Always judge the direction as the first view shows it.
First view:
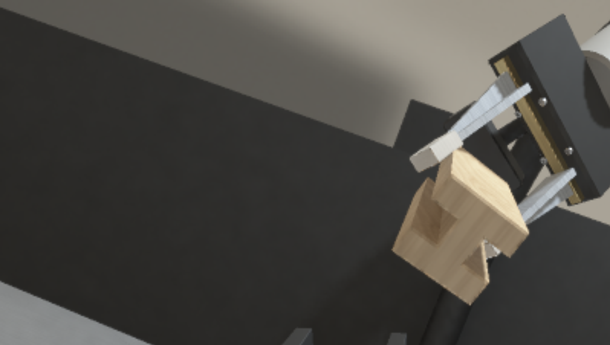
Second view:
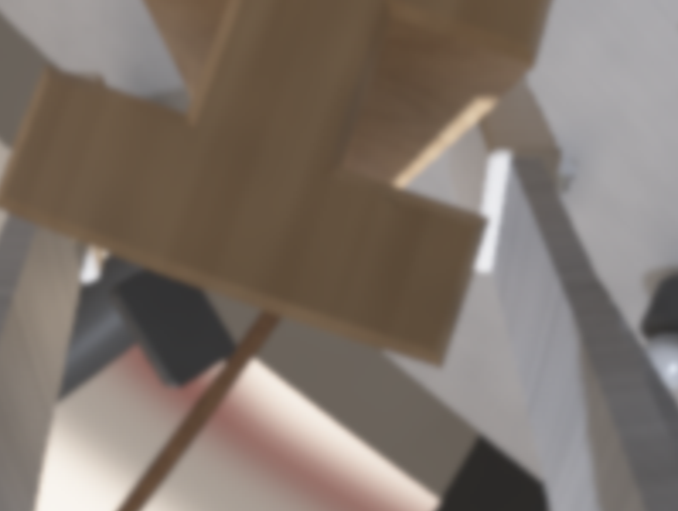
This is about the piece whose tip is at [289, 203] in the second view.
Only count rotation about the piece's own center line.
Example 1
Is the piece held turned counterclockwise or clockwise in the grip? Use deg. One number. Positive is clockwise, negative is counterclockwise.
-21
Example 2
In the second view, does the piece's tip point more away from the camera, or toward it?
away
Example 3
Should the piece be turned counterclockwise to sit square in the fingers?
no
